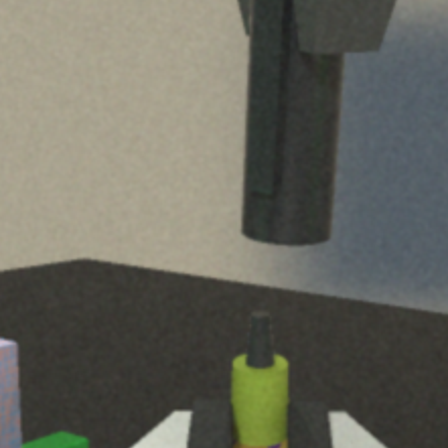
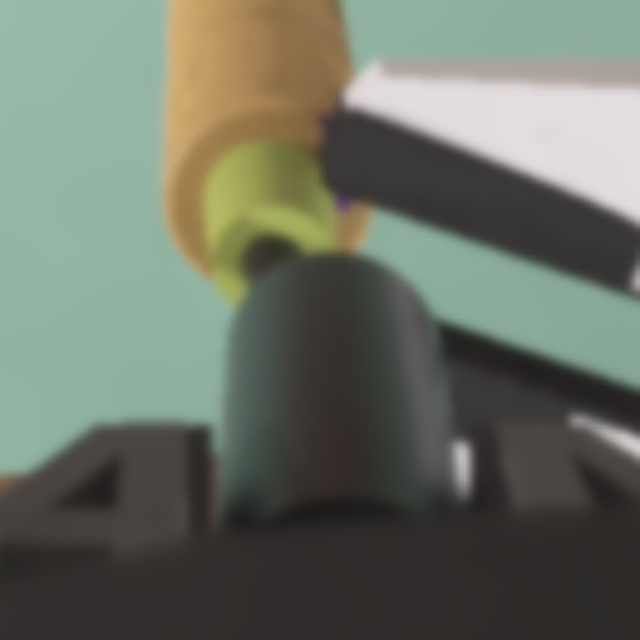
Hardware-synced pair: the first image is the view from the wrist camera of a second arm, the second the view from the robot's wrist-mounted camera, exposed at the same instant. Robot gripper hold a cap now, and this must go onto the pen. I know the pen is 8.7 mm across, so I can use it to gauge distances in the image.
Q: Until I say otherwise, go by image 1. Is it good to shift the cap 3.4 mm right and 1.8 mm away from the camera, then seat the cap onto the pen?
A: Not yet. That move goes the wrong way. Swing the cap's tail end 3° left and 3° toward the camera, pivoting on its leading end. Shift the cap 3.4 mm left and 1.8 mm away from the camera. Then slide it straight on.
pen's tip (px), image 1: [260, 313]
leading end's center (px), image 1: [286, 235]
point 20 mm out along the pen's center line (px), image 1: [261, 169]
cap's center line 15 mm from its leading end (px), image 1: [293, 119]
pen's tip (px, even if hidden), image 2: [276, 310]
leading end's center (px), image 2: [332, 351]
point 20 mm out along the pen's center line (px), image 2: [286, 457]
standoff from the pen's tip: 11.6 mm
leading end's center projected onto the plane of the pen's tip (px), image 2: [323, 272]
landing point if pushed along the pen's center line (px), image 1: [284, 318]

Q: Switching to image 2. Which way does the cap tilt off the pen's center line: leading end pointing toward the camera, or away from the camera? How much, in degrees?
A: 3° away

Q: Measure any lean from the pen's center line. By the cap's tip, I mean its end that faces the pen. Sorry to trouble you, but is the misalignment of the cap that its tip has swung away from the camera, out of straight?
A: Yes

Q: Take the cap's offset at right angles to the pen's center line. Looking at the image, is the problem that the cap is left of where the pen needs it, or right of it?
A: It's right of it.

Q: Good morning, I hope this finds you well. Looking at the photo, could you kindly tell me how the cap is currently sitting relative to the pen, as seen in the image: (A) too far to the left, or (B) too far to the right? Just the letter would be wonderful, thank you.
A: B
